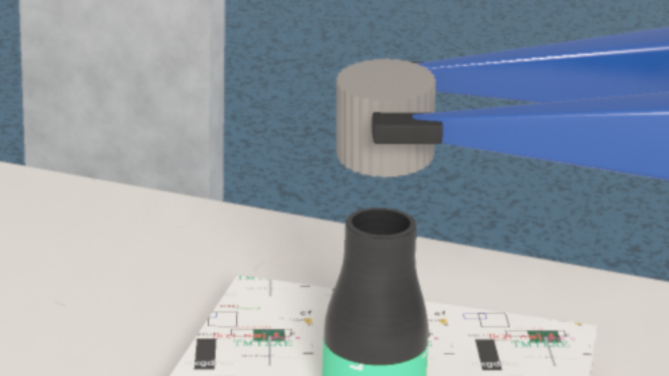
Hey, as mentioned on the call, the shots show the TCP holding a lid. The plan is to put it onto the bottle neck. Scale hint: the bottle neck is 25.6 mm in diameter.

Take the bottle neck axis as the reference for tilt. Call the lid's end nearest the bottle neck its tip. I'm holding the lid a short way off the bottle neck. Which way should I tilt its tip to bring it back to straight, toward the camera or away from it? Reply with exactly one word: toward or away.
toward

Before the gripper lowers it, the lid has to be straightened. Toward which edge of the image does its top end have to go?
Right

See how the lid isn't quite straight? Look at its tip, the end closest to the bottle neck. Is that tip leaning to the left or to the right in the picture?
Right

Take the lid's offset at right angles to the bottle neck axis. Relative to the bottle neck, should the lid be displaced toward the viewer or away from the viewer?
Away from the viewer
